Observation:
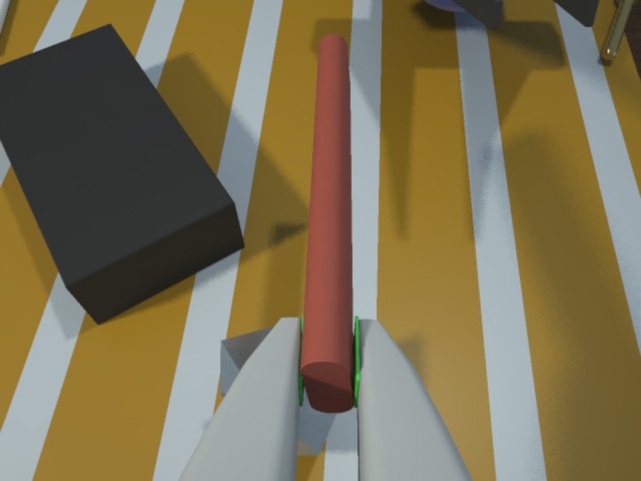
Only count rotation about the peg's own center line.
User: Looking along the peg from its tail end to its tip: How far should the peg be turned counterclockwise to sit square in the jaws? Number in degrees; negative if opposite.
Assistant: -6
